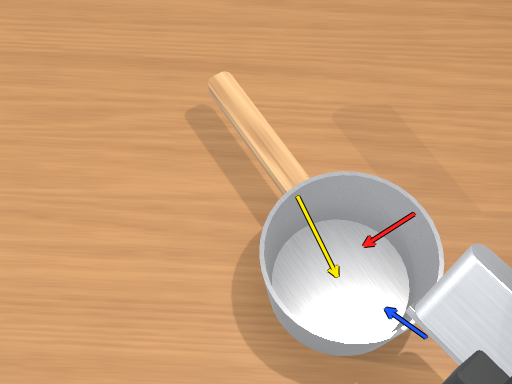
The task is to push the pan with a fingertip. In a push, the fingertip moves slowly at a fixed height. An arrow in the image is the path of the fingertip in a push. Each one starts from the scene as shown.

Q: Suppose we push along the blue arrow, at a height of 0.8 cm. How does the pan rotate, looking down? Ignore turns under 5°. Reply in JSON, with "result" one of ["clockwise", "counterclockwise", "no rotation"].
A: {"result": "no rotation"}

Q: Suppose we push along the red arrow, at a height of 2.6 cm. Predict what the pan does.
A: It slides along with almost no turn.
